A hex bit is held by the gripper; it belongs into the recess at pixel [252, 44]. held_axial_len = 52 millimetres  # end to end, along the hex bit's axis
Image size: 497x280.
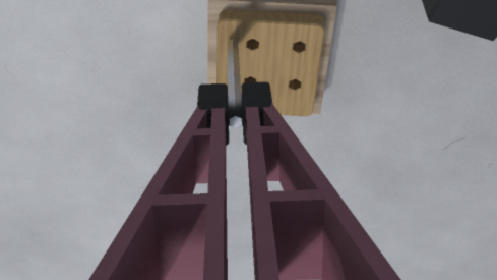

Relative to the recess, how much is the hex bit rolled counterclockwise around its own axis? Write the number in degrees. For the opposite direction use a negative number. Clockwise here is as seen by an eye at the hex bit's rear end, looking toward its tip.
4
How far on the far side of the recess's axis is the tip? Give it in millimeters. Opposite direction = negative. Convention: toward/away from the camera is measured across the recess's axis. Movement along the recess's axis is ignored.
-0.7
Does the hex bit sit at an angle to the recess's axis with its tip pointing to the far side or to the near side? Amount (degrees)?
Far side, 14 degrees
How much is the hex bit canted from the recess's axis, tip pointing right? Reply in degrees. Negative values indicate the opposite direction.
-3
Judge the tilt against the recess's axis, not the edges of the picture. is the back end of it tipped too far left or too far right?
right
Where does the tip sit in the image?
(232, 44)
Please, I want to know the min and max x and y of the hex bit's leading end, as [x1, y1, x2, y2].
[227, 38, 238, 49]
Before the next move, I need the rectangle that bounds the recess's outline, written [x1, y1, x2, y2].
[246, 39, 259, 50]
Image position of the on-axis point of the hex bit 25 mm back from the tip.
(233, 76)
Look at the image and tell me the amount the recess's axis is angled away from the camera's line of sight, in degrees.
36 degrees
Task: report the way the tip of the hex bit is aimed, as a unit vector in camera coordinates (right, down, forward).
[-0.01, -0.44, 0.90]
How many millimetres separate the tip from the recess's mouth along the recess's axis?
1.5 mm
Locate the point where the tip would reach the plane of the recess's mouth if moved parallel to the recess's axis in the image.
(233, 41)
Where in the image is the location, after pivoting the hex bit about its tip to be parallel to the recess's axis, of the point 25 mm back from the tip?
(228, 92)
